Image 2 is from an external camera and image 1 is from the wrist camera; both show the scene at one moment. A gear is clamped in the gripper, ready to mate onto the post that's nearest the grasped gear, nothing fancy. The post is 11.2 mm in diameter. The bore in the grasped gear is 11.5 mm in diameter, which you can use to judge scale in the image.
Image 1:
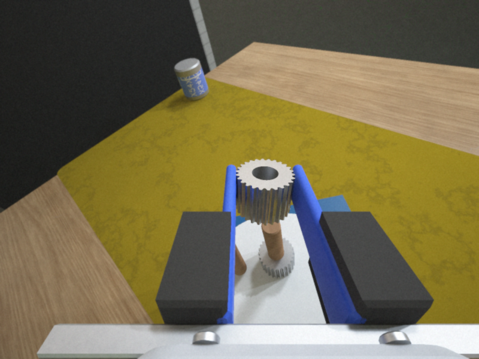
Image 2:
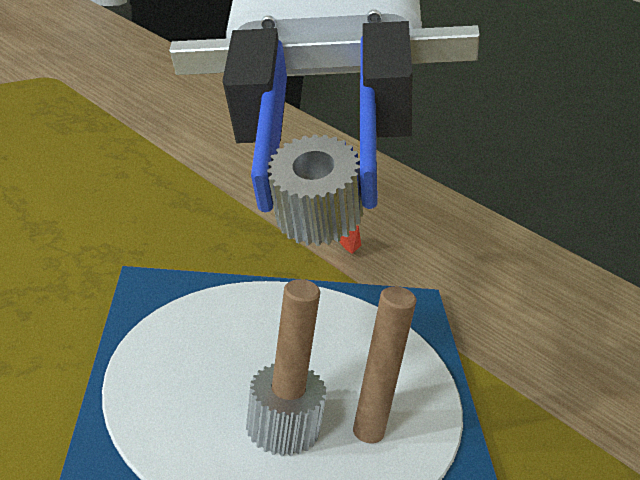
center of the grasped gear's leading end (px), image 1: [262, 206]
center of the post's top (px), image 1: [270, 225]
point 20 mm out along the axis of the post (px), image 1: [267, 206]
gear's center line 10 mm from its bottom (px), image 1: [263, 189]
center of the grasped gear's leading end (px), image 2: [319, 213]
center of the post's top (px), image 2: [302, 288]
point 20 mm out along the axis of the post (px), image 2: [310, 232]
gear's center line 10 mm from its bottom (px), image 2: [316, 188]
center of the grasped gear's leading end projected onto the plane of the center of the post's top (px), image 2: [309, 284]
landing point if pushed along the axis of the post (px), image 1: [267, 230]
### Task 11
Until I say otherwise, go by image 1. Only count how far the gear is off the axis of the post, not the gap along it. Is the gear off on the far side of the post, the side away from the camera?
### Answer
No
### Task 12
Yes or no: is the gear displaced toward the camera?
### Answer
Yes
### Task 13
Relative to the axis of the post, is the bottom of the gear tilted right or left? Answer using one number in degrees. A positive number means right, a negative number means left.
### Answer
-12
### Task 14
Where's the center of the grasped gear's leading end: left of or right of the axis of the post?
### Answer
left
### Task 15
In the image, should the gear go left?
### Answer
No
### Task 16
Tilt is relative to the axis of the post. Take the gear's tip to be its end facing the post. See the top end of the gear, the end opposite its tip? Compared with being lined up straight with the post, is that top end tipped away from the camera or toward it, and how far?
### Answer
Away from the camera, 16 degrees.
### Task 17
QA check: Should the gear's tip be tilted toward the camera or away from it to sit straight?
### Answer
The tip should be tilted 16° away from the camera.
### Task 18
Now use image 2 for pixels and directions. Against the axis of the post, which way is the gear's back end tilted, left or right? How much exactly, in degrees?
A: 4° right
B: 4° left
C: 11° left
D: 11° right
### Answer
C
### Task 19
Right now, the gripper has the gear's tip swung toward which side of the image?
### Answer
Right
